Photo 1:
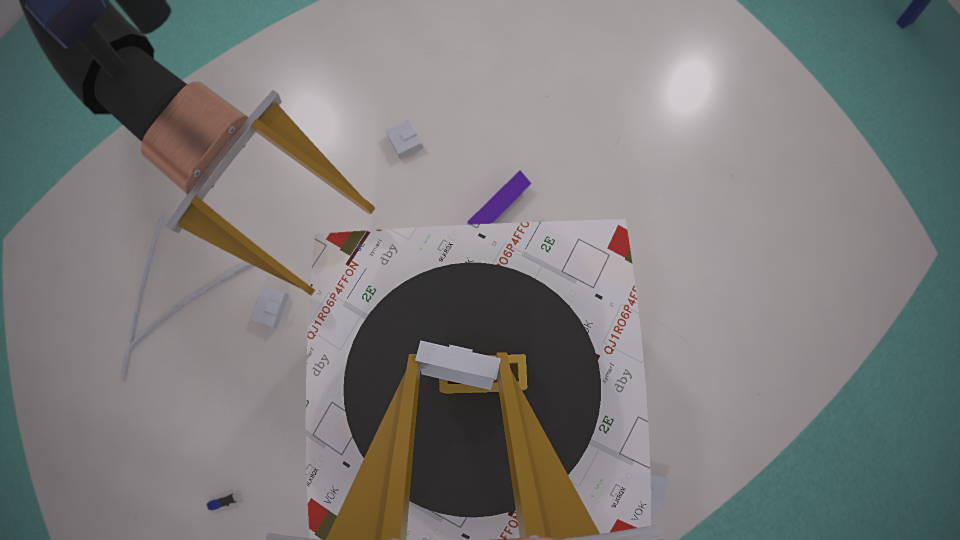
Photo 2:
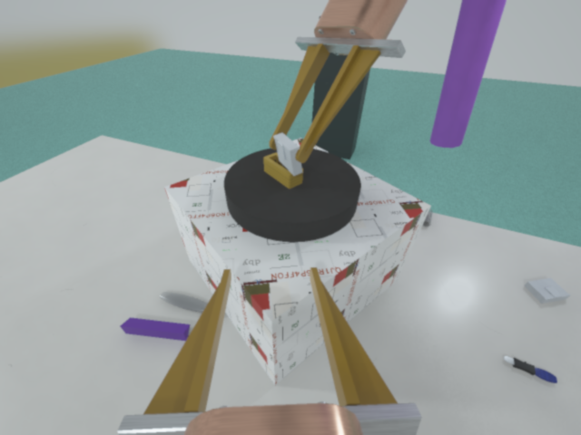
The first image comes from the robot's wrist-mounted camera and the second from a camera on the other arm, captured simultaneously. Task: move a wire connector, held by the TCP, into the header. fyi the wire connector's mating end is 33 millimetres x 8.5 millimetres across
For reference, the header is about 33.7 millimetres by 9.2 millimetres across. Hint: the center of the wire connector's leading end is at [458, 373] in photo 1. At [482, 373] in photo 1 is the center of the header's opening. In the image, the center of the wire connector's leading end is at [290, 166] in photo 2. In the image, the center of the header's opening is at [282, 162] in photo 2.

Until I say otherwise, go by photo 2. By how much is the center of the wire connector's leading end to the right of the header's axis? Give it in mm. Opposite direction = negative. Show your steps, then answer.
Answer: Leading end at [290, 166], header at [282, 162]
Gap along the axis ≈ 1.6 mm
Pushed straight in, it lands at [290, 167]
Its miss has a component of 7.6 px to the right
Scale that way ≈ 1.06 px/mm
Offset = 7.6 / 1.06 = 7.2 mm
=> 7.2
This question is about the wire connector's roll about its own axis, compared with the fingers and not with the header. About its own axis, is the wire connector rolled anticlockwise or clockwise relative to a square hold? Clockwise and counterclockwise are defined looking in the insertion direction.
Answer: Clockwise
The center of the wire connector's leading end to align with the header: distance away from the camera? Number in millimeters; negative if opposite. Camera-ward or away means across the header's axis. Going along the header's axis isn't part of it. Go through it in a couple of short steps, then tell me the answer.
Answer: Leading end at [290, 166], header at [282, 162]
Gap along the axis ≈ 1.6 mm
Pushed straight in, it lands at [290, 167]
Its miss has a component of 4.9 px nearer to the camera
Scale that way ≈ 0.54 px/mm
Offset = 4.9 / 0.54 = 9.1 mm
=> 9.1
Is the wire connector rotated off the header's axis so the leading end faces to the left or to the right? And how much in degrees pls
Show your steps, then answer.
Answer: Leading end at [290, 166]
20 mm back along its center line: [286, 147]
If it were straight, that would be at [290, 146]
The difference has a component of 4.0 px to the left
At about 1.14 px/mm, that's 4.0 / 1.14 = 3.5 mm
Its rear end leans asin(3.5 / 20) = 10° that way, so its leading end points to the right
=> Right, 10 degrees
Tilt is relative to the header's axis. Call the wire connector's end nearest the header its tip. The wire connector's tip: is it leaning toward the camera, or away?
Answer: away
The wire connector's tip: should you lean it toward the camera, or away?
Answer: toward
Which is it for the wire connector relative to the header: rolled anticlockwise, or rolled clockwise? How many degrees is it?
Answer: Clockwise, 14 degrees
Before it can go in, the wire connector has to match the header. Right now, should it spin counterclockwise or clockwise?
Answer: counterclockwise
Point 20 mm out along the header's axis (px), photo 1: [481, 370]
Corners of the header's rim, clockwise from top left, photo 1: [446, 365], [518, 362], [518, 381], [447, 384]
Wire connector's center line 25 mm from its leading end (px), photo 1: [457, 360]
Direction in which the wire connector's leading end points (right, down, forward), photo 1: [-0.04, 0.45, 0.89]
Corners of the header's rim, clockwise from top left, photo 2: [268, 157], [275, 154], [297, 168], [290, 171]
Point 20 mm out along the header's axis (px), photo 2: [282, 143]
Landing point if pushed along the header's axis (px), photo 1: [458, 374]
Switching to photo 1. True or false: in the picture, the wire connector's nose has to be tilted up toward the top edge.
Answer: True
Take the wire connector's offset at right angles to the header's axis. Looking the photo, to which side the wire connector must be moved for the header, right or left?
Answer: Right
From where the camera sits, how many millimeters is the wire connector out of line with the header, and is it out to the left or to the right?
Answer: 11.6 mm, to the left
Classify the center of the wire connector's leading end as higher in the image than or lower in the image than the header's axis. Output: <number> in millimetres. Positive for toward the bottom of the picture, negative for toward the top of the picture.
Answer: 0.2
